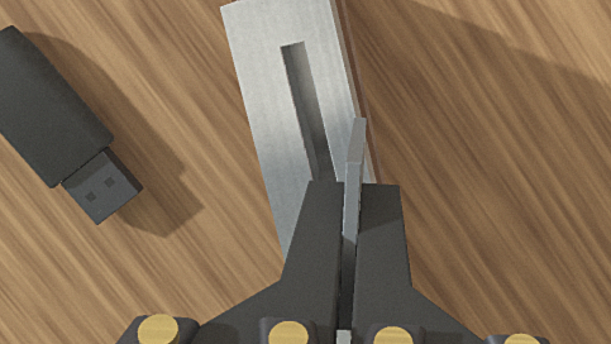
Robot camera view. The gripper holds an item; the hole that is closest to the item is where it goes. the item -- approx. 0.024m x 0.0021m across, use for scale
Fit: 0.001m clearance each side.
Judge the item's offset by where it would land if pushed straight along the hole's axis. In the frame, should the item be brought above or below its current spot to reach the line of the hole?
Above
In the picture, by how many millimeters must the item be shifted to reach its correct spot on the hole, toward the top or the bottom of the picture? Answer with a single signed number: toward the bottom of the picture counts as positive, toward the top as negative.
-11.5 mm
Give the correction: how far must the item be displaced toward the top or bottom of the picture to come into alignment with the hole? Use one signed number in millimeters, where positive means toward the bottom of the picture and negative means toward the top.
-11.5 mm
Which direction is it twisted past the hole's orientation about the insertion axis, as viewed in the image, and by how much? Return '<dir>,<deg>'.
clockwise,16
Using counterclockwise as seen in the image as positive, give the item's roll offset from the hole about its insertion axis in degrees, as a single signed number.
-16
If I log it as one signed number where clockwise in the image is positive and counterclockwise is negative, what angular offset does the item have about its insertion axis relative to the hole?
16°
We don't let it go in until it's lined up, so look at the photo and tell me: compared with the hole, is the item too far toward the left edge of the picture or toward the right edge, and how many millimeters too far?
Toward the right edge, 8.1 mm
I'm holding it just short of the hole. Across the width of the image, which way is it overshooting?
To the right.
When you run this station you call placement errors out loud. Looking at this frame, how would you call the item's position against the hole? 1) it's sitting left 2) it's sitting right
2
